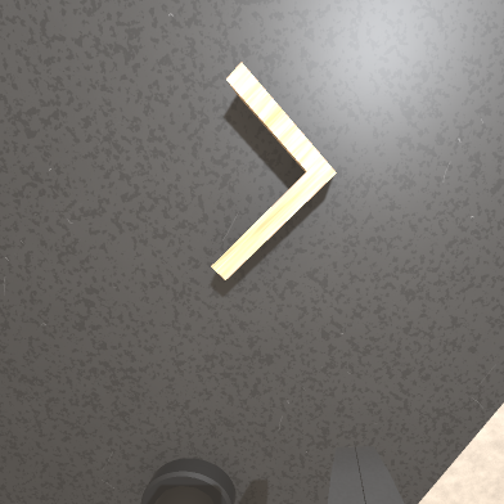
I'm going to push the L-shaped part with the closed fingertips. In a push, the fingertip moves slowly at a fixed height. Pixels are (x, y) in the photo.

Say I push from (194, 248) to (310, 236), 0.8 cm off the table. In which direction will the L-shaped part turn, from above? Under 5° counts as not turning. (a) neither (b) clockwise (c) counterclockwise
c

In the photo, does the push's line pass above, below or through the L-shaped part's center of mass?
Below it
